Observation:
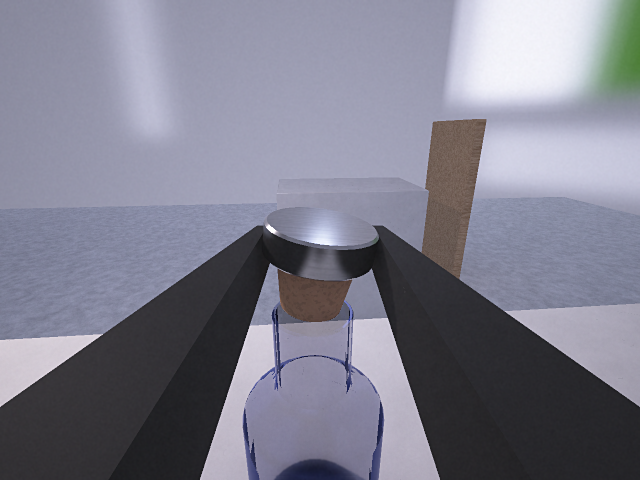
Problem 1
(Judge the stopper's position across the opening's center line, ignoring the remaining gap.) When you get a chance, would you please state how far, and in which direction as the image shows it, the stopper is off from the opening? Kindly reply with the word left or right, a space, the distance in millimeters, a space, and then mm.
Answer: left 0.9 mm

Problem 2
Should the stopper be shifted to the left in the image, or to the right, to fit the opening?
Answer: It should be shifted to the right.

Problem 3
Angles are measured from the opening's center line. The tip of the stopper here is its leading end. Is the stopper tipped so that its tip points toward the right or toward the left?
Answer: Its tip points toward the left.

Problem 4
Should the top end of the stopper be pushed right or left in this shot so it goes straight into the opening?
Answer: Left.

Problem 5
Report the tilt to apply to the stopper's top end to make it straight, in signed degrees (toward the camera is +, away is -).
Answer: -2°

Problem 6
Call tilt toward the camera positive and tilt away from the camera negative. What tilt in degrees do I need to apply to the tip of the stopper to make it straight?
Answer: +2°
